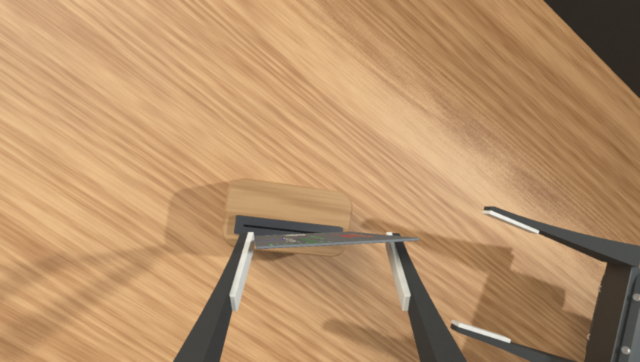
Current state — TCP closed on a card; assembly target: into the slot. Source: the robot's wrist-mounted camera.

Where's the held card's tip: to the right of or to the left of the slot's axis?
right
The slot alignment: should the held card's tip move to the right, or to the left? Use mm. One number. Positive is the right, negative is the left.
-4
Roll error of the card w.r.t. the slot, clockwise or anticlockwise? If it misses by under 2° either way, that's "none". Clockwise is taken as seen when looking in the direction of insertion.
anticlockwise
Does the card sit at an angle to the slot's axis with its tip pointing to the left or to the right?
right
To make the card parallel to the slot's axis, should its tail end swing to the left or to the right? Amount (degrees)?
right, 3°
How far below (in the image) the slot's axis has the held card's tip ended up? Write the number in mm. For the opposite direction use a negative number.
0
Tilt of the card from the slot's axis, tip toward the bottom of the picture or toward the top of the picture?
down
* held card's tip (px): (303, 234)
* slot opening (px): (290, 230)
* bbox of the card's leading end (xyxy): [255, 231, 348, 237]
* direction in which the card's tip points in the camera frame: [-0.19, 0.10, 0.98]
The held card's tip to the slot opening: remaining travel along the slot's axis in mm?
Can't tell exactly from nearly end-on: about 3 to 27 mm. A look from the side would help.
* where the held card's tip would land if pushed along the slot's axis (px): (297, 230)
